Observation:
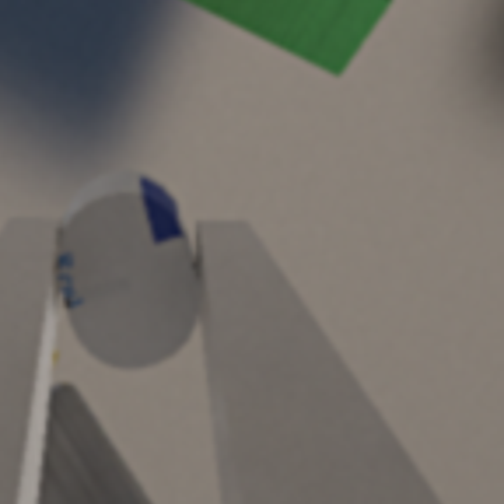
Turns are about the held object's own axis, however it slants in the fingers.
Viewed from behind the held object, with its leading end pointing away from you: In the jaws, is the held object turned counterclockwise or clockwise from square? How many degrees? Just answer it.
counterclockwise, 16°
